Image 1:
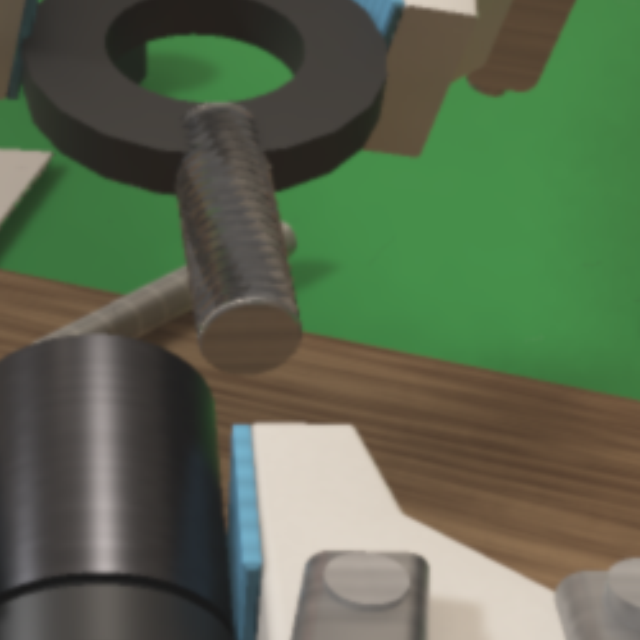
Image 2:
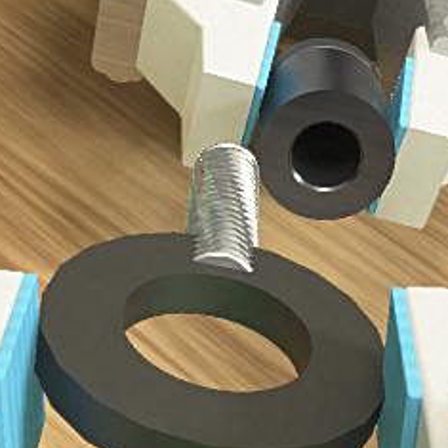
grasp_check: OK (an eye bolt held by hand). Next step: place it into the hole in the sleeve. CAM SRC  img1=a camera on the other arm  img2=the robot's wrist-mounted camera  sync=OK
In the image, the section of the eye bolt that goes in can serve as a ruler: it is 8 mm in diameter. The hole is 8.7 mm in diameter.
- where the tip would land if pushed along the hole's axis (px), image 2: (229, 146)
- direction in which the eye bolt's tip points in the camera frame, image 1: [0.06, 0.70, -0.72]
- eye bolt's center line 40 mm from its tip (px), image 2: (210, 379)
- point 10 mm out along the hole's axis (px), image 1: (88, 310)

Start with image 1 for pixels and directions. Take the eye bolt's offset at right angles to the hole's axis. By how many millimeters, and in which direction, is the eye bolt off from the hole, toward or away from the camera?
2.6 mm away from the camera

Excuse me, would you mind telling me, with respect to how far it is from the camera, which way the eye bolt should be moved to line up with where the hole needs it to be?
Nearer the camera
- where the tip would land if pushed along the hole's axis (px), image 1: (260, 429)
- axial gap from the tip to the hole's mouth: 8.3 mm
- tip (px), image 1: (250, 340)
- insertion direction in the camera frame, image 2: [0.04, -0.39, 0.92]

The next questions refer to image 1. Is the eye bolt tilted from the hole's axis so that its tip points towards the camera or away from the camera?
towards

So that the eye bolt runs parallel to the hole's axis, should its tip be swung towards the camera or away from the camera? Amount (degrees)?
away, 4.9°
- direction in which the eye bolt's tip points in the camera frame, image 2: [0.03, -0.48, 0.88]
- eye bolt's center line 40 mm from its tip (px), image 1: (198, 39)

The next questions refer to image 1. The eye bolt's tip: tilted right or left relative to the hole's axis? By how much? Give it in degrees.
right, 2.3°

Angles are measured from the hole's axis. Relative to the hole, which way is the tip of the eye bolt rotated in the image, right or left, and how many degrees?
Right, 2.3 degrees
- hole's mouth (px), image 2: (325, 156)
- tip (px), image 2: (226, 171)
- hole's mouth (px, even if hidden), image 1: (90, 416)
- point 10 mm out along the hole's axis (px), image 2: (328, 187)
